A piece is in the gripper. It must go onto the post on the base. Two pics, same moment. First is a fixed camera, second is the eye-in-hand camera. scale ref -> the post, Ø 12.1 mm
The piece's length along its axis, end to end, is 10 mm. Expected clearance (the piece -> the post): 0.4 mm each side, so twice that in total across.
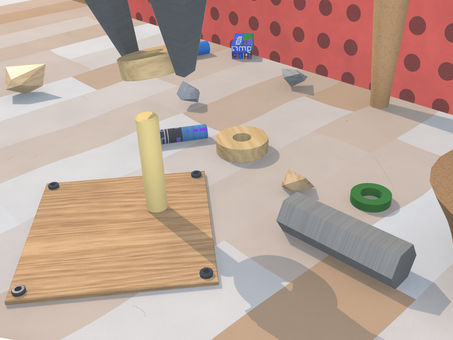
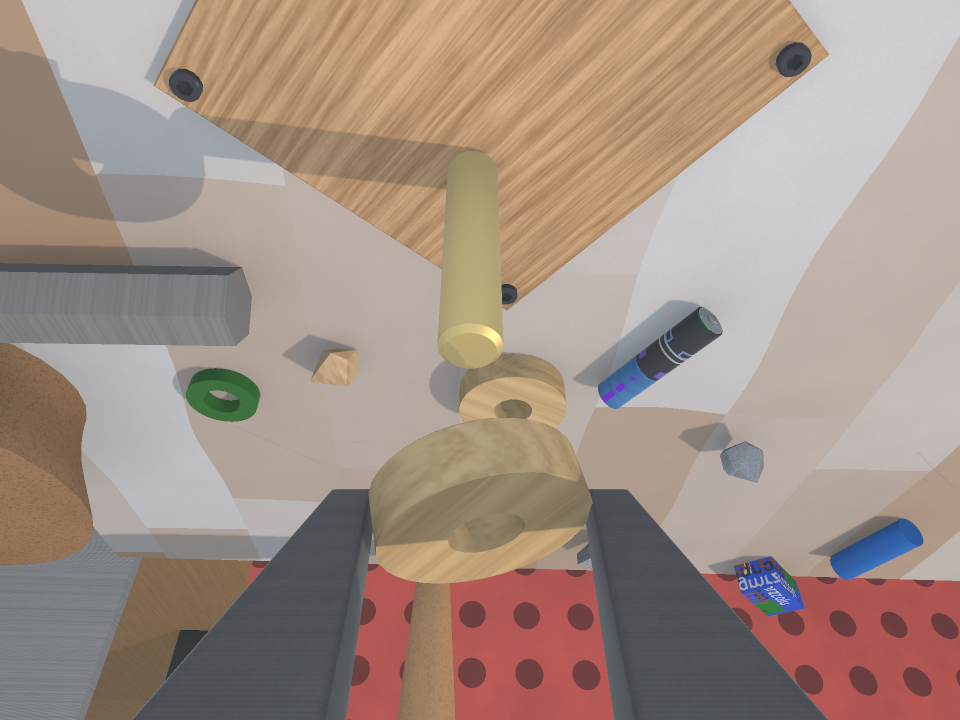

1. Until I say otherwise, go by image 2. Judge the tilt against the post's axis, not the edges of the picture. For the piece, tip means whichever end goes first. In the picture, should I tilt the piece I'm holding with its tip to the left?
No
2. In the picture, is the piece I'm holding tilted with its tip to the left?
Yes
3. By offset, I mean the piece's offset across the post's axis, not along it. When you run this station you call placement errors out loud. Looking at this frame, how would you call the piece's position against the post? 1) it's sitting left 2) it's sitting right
2
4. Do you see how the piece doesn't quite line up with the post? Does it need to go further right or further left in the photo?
It needs to go further left.
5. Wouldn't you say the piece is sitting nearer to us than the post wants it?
No
